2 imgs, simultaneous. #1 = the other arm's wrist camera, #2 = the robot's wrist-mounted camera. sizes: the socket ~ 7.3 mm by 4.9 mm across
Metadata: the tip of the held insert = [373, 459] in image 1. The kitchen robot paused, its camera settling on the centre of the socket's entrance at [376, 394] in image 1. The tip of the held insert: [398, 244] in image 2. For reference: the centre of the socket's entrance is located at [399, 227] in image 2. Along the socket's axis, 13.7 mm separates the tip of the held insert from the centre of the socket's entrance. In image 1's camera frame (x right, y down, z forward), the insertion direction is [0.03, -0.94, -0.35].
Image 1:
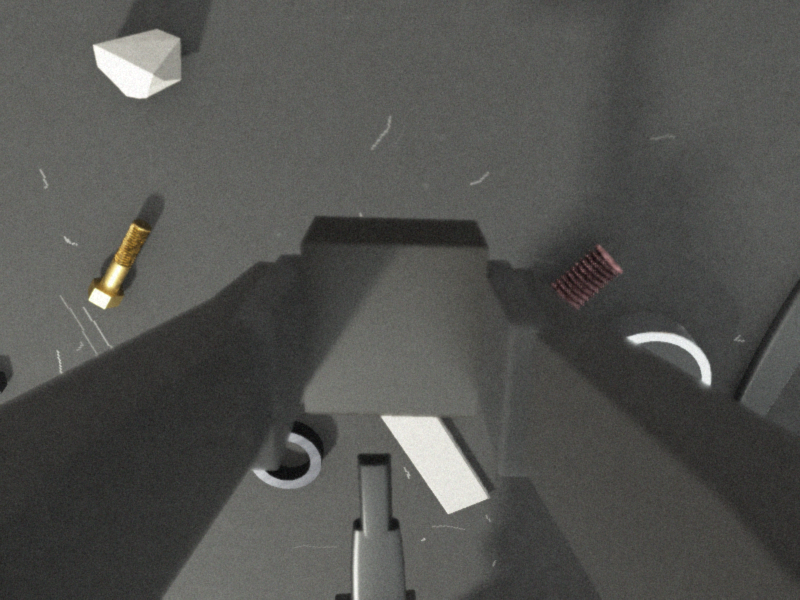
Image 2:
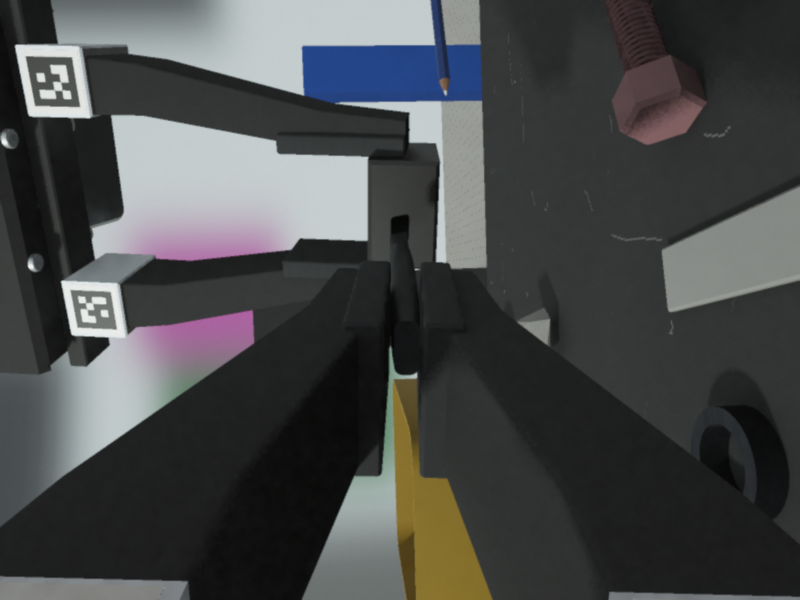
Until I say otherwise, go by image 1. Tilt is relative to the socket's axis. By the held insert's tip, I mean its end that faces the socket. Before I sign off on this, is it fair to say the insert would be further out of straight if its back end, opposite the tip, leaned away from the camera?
Yes
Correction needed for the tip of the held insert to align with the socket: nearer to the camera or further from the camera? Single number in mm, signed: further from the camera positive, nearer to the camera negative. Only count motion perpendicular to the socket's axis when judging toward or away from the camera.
0.2
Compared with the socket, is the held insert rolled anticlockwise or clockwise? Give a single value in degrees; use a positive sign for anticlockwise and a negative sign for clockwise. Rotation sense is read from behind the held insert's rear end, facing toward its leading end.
0
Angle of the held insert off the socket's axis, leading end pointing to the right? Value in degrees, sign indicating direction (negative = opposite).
-3
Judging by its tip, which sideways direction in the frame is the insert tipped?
Left
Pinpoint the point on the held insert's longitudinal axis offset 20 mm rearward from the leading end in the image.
[376, 542]
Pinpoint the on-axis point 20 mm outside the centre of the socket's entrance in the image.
[374, 486]
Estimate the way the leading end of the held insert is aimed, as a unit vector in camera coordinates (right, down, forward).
[-0.02, -0.92, -0.38]
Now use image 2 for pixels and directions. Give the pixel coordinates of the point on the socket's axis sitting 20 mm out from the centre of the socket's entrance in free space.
[398, 251]
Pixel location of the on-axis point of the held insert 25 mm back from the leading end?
[401, 276]
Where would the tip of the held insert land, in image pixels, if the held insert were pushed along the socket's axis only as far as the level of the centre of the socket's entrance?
[399, 228]
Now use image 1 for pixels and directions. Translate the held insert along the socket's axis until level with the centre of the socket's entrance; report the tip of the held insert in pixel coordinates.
[374, 395]
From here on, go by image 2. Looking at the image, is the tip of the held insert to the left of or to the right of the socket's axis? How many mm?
0.2 mm left
